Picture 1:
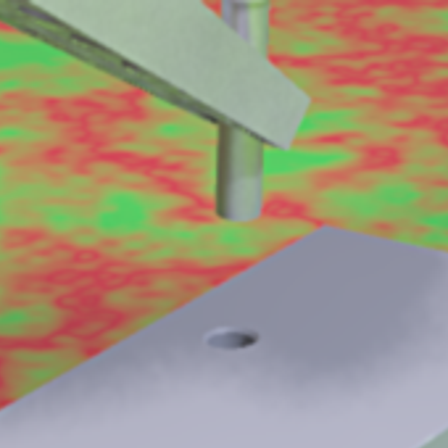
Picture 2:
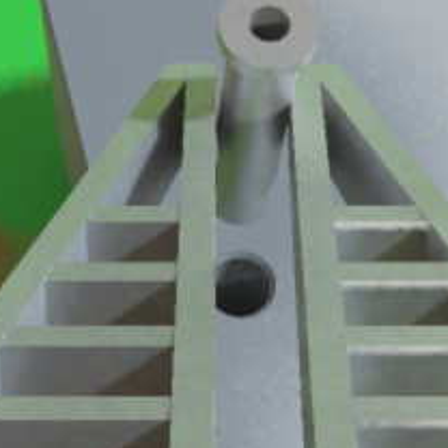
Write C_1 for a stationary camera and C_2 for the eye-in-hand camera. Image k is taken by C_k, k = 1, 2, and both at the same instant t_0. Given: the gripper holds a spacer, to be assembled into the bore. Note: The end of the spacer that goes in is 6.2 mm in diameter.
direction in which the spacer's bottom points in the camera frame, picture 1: [-0.04, 0.84, 0.54]
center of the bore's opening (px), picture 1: (230, 337)
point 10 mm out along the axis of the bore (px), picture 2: (239, 244)
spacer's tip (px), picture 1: (237, 211)
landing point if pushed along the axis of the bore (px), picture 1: (240, 334)
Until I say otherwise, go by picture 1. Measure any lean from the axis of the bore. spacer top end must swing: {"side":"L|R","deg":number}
{"side":"L","deg":3}
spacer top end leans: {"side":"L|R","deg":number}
{"side":"R","deg":3}
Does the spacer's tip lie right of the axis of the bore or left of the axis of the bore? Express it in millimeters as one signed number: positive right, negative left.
1.2
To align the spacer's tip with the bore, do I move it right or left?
left
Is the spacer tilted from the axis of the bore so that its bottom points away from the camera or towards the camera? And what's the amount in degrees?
away, 3 deg
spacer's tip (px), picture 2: (239, 195)
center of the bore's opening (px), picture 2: (238, 285)
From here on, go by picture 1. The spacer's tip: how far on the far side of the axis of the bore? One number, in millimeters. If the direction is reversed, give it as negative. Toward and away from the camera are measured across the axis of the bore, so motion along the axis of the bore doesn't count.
1.1
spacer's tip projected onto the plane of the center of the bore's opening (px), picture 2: (238, 270)
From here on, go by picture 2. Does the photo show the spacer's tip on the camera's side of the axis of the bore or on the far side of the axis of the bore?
far side
